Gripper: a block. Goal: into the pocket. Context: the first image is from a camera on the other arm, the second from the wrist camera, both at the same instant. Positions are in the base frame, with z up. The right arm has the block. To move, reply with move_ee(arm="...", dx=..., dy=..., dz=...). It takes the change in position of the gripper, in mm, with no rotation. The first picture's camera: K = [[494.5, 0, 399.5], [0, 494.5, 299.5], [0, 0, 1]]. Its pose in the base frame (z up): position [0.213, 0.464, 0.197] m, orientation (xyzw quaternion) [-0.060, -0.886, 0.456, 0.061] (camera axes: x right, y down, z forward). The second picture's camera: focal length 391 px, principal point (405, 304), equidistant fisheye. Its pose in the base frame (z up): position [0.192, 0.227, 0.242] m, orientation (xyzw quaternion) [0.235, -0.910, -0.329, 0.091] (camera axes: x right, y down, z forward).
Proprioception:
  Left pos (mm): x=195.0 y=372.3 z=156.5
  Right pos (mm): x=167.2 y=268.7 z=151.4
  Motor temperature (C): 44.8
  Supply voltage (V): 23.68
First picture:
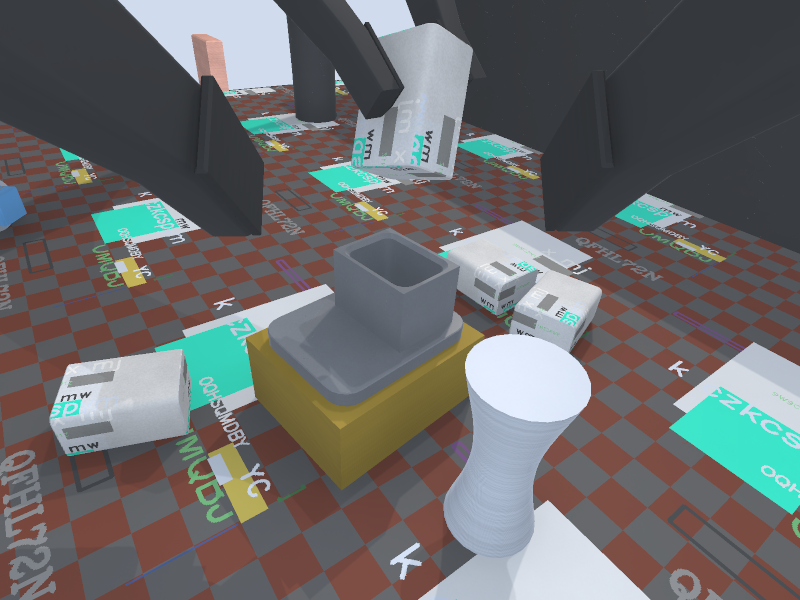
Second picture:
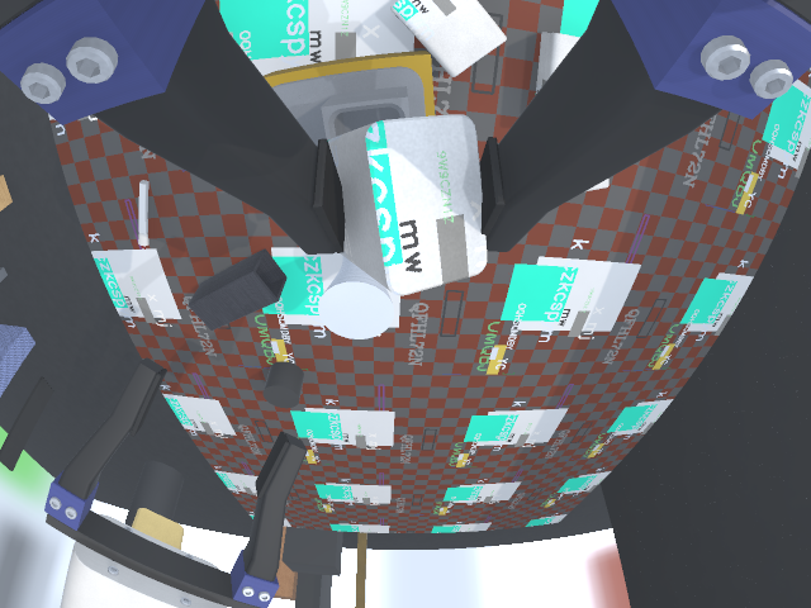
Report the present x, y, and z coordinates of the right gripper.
x=167.2 y=268.7 z=151.4
